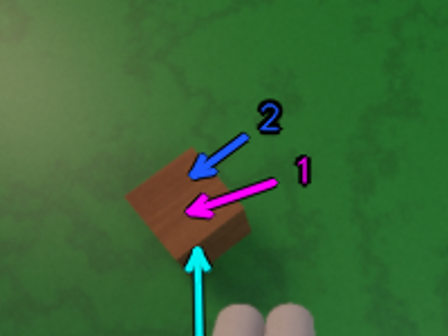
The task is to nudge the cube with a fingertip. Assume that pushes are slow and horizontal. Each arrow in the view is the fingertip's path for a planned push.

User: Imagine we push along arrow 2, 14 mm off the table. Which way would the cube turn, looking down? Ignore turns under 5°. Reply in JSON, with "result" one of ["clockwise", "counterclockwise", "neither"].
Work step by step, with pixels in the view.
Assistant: The push goes from (244, 137) to (193, 174).
In the view, it goes mostly left.
The center of mass is at (192, 215).
The push's line passes above the center of mass.
Pushing left, above the center of mass, turns it counterclockwise.
Answer: {"result": "counterclockwise"}
